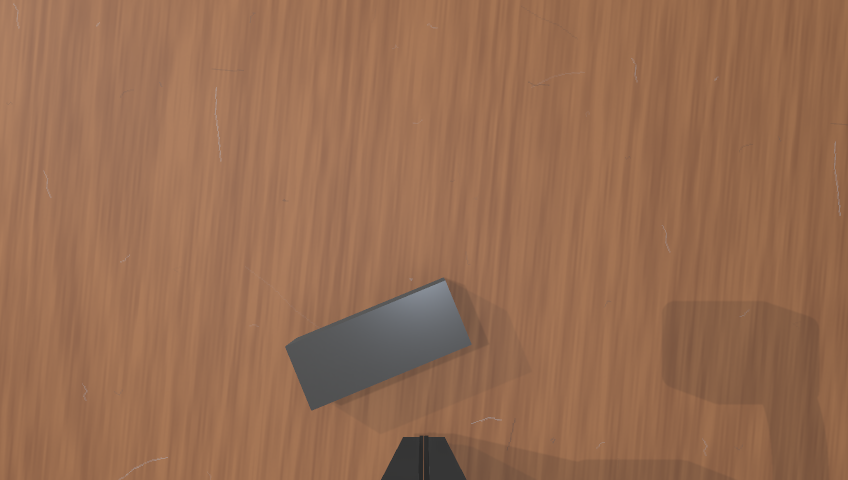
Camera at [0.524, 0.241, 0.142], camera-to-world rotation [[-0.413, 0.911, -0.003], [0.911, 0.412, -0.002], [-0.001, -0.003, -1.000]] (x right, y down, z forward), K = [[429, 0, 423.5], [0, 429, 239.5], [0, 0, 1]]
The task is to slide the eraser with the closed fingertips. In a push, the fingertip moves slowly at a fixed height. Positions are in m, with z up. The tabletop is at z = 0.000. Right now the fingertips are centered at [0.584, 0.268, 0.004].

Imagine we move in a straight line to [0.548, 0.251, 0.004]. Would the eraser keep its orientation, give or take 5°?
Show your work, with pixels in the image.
The push goes from [423, 444] to [422, 321].
In the image, it goes mostly up.
The center of mass is at [380, 341].
The push's line passes right of the center of mass.
Pushing up, right of the center of mass, turns it counterclockwise.
Answer: No

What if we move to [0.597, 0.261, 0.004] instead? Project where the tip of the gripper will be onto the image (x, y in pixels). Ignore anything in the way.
[389, 474]
